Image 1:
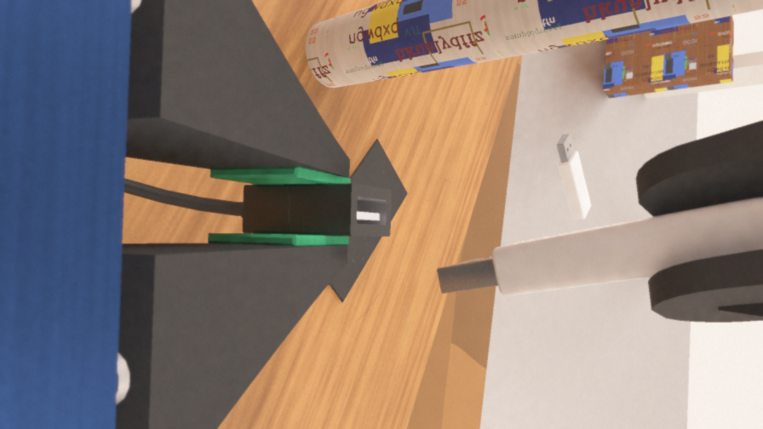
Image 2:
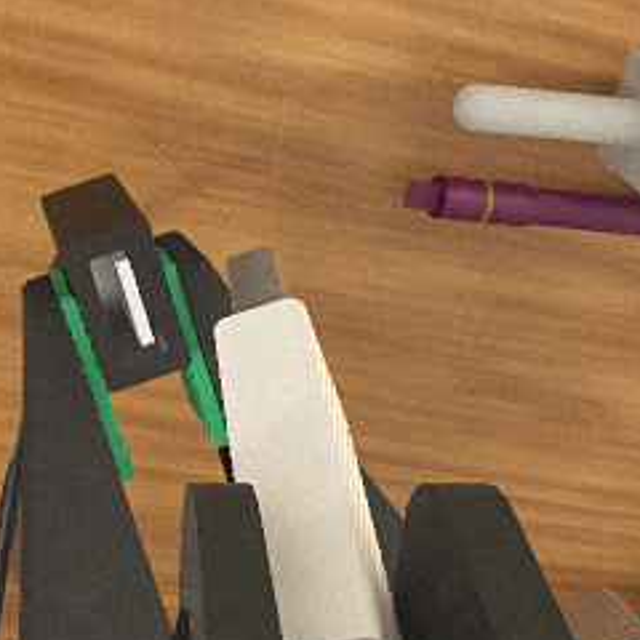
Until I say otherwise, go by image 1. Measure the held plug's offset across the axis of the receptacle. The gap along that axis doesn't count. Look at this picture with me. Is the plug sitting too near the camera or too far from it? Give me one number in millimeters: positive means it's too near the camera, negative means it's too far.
-2.1 mm
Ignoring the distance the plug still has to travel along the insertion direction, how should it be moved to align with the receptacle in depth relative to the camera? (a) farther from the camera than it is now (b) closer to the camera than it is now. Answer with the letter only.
b
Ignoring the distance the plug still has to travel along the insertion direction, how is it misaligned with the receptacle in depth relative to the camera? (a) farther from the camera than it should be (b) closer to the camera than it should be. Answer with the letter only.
a
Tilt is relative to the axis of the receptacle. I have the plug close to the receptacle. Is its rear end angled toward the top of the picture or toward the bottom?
Top
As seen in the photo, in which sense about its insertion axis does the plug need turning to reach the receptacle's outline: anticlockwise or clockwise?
clockwise
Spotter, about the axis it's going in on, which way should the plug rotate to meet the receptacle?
Clockwise
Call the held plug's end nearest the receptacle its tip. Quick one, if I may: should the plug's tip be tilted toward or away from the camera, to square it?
Toward
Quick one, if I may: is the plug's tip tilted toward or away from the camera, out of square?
Away
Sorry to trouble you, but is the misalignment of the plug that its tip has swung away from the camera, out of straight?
Yes
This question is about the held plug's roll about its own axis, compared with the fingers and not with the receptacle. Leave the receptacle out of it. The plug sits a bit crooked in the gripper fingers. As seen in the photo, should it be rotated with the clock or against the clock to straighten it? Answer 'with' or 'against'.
with
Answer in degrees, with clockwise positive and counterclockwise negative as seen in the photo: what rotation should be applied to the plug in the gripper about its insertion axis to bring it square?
+21°
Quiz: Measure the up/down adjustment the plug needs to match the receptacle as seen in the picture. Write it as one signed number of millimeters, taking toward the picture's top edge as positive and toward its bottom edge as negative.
+11.5 mm
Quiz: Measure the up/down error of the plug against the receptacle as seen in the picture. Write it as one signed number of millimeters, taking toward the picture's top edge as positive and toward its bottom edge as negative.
-11.5 mm
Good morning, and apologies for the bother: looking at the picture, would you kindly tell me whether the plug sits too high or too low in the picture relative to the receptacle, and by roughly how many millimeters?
Too low, by 11.5 mm
